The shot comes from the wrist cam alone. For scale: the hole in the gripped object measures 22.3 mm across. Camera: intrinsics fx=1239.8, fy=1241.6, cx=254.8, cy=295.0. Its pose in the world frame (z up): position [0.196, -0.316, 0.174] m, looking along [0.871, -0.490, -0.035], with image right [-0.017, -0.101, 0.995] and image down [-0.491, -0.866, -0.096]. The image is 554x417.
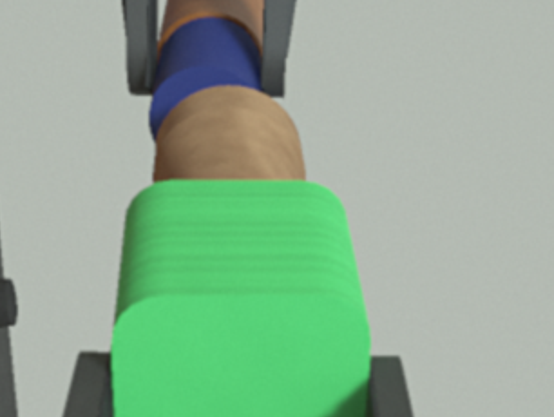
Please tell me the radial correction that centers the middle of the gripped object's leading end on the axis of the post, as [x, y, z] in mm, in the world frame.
[0.1, 2.7, -4.2]
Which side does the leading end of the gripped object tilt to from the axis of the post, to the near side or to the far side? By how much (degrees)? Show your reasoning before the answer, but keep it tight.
If it were straight, the gripped object would be seen about 23° from end-on
It's seen about 26° from end-on
Its rear end leans 26 - 23 = 3° to the far side, so its leading end points to the near side
Answer: 3° to the near side
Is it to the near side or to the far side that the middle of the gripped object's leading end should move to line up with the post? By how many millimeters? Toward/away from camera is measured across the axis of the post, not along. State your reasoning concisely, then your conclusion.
Leading end at (228, 153), post at (205, 121)
Gap along the axis ≈ 10.5 mm
Pushed straight on, it lands at (229, 132)
Its miss has a component of 9.5 px to the far side
Scale that way ≈ 4.89 px/mm
Offset = 9.5 / 4.89 = 1.9 mm
Answer: 1.9 mm to the near side
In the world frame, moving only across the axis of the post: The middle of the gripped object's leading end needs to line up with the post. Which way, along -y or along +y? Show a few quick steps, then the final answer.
Move right ≈ -4.7 mm, along [-0.01, -0.17, 0.98]
Move to the far side ≈ -2.0 mm, along [0.00, -0.98, -0.17]
y: -4.7 × -0.17 + -2.0 × -0.98 = 2.8 mm
Answer: +y
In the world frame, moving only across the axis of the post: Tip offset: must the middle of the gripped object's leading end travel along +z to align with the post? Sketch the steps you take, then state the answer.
Move right ≈ -4.7 mm, along [-0.01, -0.17, 0.98]
Move to the far side ≈ -2.0 mm, along [0.00, -0.98, -0.17]
z: -4.7 × 0.98 + -2.0 × -0.17 = -4.3 mm
Answer: no
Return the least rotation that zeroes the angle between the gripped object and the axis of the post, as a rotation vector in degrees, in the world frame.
[0, -2, -3]
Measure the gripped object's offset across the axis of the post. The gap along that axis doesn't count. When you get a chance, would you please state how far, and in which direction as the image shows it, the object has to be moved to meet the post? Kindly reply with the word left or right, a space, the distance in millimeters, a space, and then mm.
left 4.7 mm
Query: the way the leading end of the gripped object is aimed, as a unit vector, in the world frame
[1.00, 0.05, -0.02]
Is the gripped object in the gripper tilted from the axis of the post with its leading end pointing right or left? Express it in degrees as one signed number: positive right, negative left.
-2
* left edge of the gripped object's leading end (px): (154, 150)
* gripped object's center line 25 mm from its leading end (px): (230, 218)
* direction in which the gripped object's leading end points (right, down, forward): [-0.04, -0.53, 0.85]
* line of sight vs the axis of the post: 22°
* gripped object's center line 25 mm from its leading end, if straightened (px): (225, 212)
